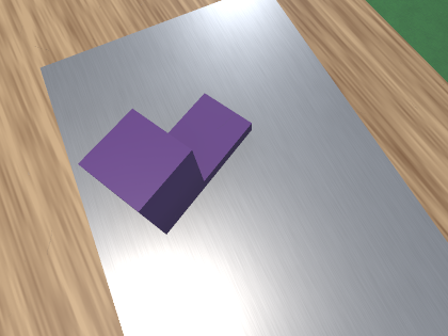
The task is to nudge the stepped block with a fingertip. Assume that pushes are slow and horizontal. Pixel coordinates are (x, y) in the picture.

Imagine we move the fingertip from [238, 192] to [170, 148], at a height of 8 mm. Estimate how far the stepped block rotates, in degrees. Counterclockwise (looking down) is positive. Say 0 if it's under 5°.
45

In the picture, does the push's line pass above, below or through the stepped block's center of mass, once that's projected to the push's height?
Above it

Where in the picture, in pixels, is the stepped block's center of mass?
[162, 168]

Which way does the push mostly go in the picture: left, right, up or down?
left
